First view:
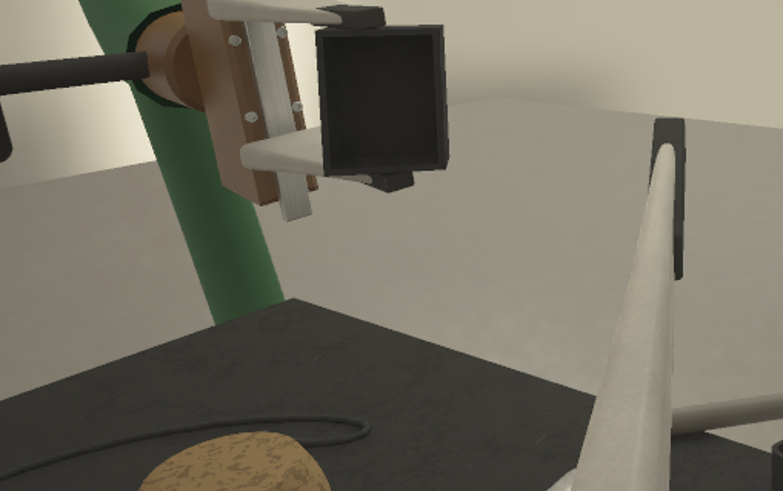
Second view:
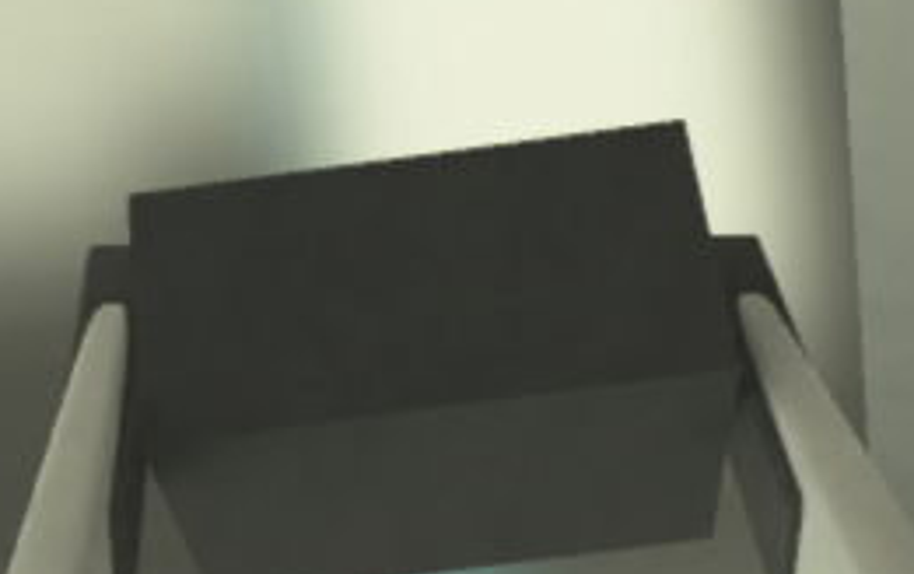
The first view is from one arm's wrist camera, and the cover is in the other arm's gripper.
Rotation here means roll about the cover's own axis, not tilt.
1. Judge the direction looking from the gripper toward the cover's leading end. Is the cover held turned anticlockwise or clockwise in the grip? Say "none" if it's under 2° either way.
Anticlockwise
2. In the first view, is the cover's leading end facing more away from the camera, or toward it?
Toward
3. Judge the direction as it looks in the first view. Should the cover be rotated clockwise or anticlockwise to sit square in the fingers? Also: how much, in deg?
Anticlockwise, 6°
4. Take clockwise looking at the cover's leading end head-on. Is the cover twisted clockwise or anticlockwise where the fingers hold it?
Clockwise
